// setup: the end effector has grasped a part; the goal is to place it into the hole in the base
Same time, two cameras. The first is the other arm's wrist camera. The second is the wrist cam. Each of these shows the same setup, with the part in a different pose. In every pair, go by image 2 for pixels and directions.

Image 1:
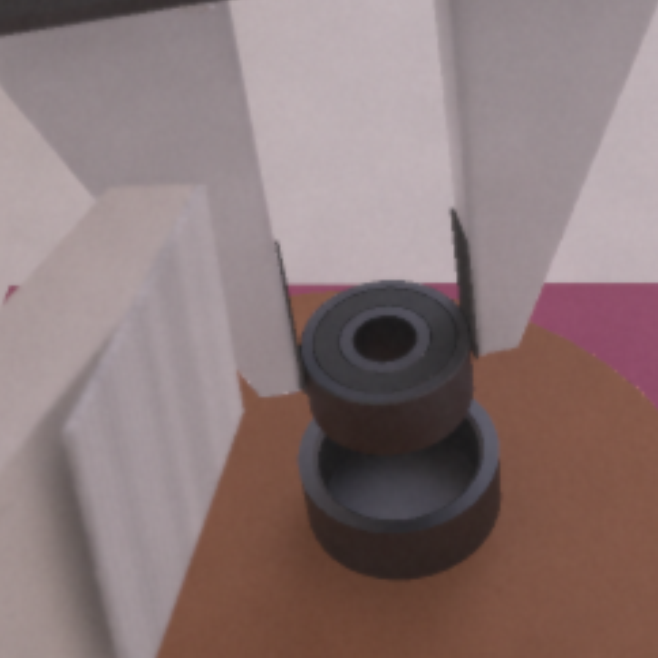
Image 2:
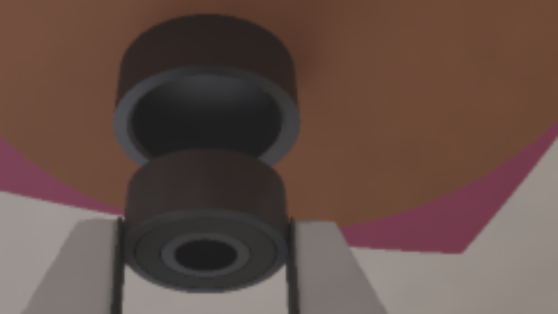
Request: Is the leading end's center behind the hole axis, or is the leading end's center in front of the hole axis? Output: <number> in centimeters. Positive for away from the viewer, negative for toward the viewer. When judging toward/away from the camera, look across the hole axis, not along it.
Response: 0.0
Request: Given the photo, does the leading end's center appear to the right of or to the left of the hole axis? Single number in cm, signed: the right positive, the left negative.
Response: 0.0

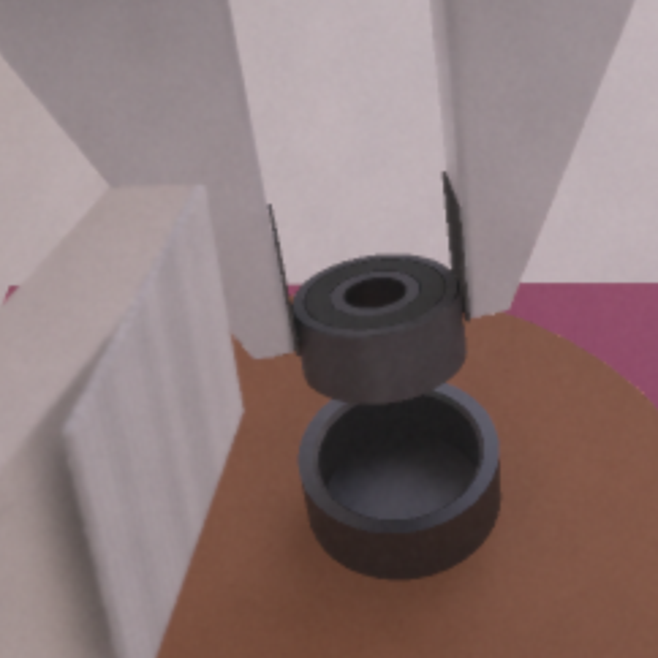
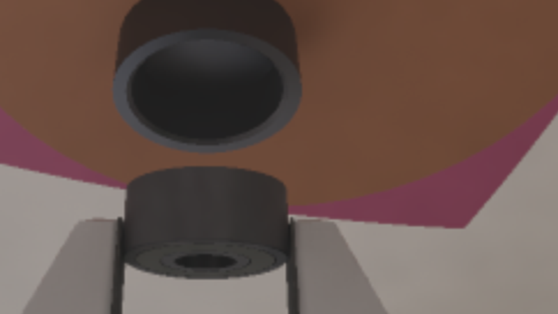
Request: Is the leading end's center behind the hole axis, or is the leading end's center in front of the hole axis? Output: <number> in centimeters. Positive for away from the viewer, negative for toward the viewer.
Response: 0.4
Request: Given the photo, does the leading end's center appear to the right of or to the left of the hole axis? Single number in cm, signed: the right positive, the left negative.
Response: 0.0

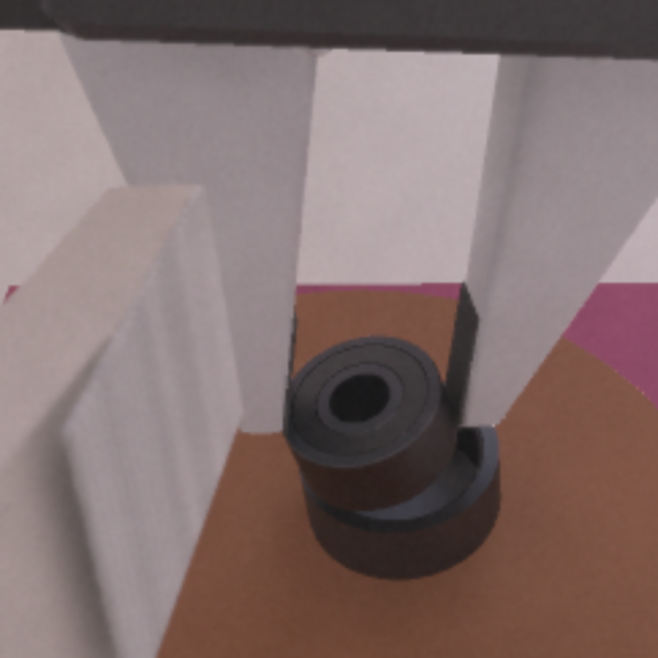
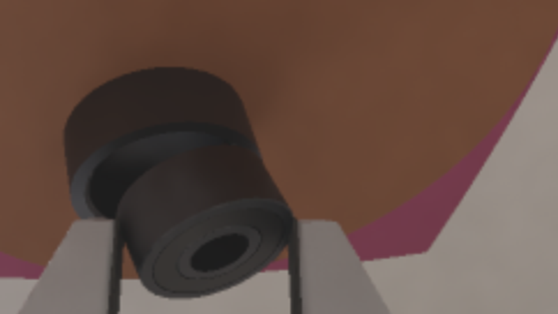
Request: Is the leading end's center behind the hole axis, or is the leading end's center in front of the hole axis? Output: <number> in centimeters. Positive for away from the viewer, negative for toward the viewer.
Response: -0.1
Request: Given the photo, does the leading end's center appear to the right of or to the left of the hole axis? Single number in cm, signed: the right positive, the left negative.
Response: 0.3

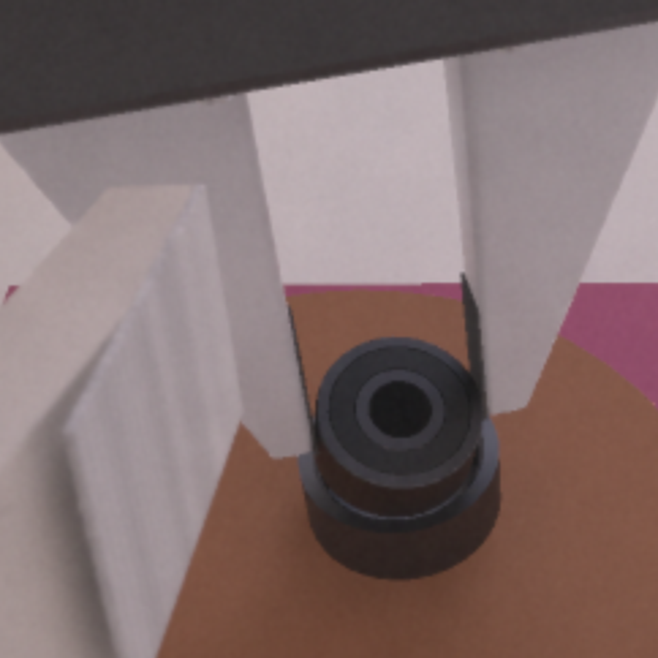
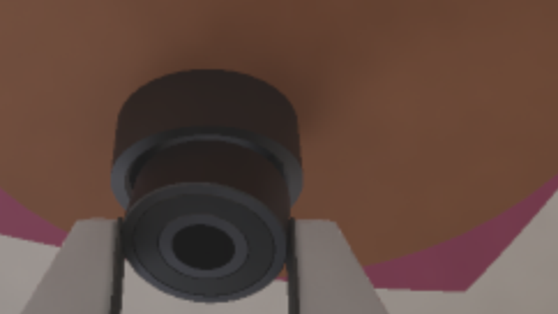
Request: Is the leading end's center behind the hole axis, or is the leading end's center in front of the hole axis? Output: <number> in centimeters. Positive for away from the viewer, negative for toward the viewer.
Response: -0.2
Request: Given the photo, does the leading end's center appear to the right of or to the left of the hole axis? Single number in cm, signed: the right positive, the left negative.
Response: 0.1

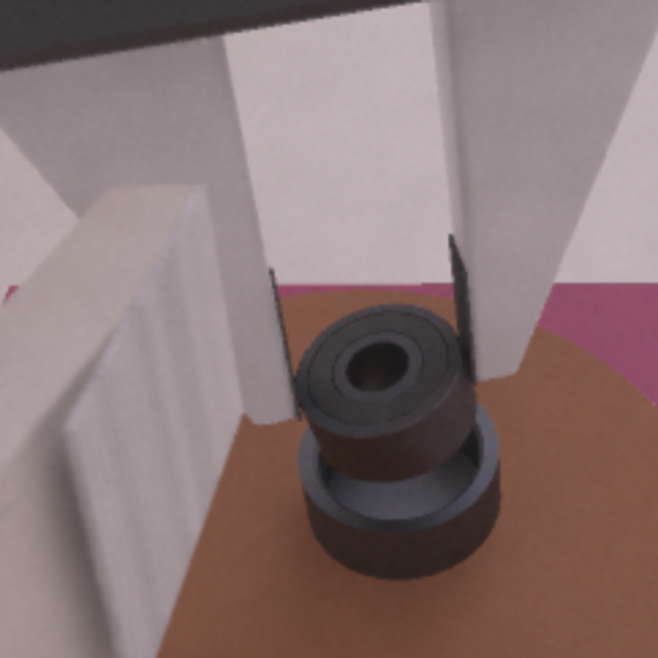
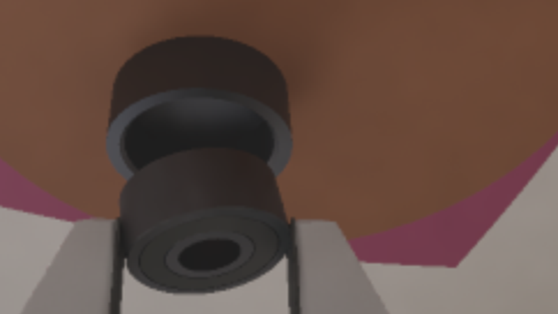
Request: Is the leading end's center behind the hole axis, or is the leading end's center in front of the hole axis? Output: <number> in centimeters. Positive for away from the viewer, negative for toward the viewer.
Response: -0.3
